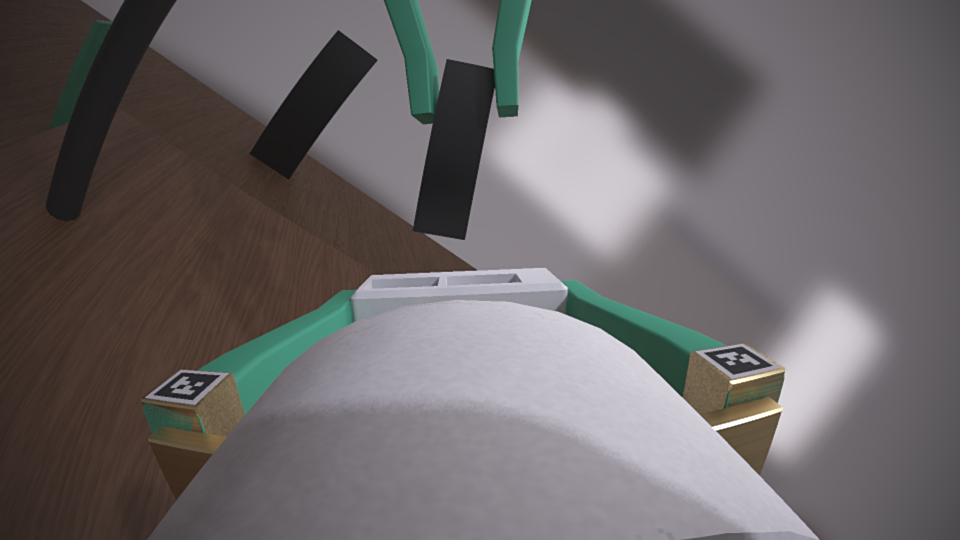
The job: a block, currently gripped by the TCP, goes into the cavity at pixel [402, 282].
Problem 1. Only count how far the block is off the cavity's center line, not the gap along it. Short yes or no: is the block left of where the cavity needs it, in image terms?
No
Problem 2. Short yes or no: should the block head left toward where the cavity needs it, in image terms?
Yes
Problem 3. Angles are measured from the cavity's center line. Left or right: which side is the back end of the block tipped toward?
Right
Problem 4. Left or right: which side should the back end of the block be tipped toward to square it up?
Left
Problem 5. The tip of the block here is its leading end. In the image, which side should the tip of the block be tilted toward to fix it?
Right
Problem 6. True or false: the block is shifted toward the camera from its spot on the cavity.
False
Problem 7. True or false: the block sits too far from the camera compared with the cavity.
True
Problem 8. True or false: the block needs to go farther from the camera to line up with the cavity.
False
